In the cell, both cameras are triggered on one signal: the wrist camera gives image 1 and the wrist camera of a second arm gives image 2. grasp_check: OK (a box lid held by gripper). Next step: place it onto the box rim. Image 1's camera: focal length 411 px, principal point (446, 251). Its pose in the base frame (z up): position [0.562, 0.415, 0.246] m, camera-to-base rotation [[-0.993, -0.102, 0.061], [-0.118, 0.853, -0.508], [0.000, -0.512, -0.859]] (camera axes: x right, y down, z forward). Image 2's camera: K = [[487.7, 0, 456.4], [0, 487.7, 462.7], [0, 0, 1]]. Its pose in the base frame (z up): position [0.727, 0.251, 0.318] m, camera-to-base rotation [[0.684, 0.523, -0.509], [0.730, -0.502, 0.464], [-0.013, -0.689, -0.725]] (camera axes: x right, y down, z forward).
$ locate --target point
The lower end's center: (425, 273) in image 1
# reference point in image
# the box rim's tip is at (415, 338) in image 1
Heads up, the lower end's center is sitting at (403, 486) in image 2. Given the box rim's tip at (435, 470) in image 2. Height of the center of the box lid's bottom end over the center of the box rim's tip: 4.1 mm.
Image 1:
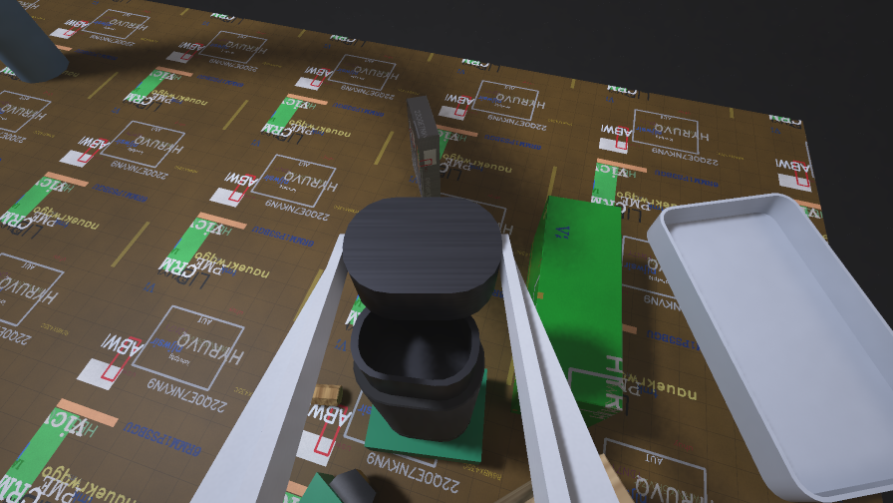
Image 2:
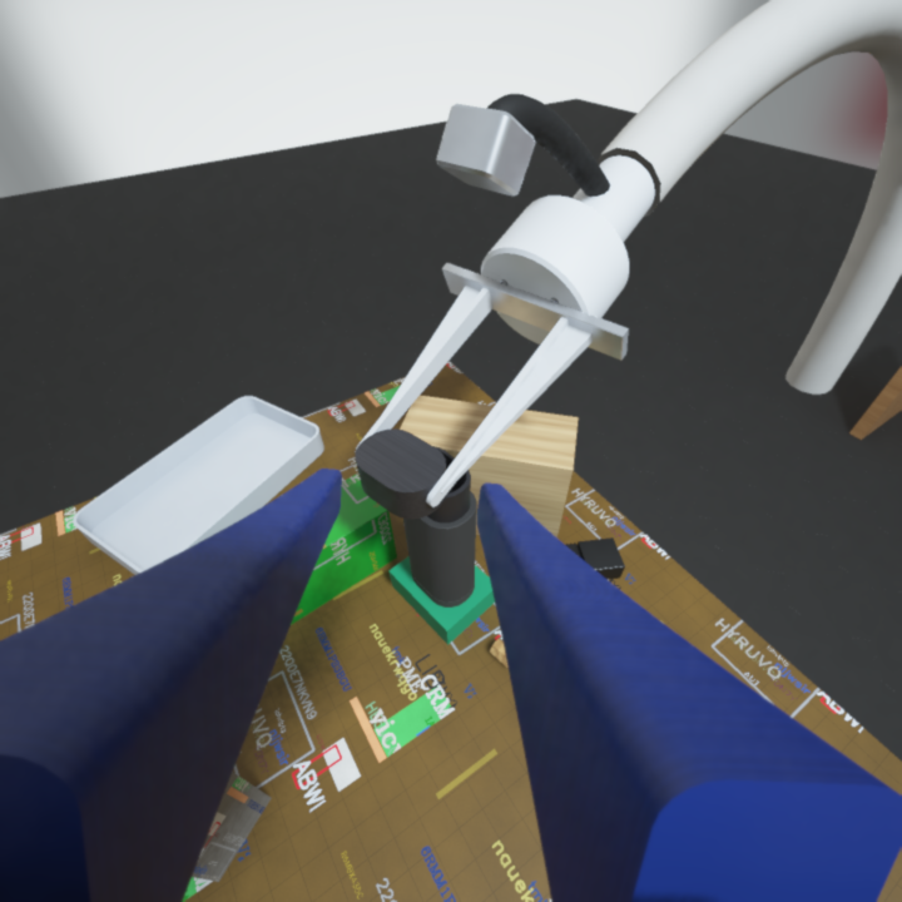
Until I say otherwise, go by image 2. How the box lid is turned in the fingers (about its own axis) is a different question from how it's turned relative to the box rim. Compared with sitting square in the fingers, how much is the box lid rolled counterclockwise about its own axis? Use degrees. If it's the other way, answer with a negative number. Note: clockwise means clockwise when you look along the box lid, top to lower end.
0.0
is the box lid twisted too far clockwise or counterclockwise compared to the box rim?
counterclockwise
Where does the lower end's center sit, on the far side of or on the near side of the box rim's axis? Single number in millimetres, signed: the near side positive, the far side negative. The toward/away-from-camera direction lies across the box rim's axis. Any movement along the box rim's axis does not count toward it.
13
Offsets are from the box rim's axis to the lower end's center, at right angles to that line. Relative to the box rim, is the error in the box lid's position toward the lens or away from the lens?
Toward the lens
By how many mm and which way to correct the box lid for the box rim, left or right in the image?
19 mm right
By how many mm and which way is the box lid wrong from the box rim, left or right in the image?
19 mm left
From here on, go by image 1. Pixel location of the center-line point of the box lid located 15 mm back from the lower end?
(423, 252)
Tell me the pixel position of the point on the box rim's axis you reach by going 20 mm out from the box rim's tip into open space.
(410, 316)
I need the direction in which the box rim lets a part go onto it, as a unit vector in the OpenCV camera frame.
[0.00, 0.51, 0.86]
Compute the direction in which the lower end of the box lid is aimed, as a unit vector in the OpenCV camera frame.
[0.00, 0.51, 0.86]
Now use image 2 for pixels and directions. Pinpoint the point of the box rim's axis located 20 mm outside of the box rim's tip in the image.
(434, 445)
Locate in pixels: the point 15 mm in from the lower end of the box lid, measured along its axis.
(401, 467)
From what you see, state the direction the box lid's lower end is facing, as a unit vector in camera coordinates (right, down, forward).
[0.01, 0.69, 0.72]
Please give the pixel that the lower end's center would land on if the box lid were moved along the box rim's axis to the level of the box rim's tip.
(404, 490)
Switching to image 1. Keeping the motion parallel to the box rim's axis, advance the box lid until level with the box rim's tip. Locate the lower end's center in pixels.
(426, 279)
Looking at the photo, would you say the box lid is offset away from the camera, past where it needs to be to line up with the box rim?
Yes
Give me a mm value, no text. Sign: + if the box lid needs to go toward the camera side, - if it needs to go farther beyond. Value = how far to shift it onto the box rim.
22
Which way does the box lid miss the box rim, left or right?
right
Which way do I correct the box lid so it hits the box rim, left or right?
left
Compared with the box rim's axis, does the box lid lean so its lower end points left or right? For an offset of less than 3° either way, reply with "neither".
neither
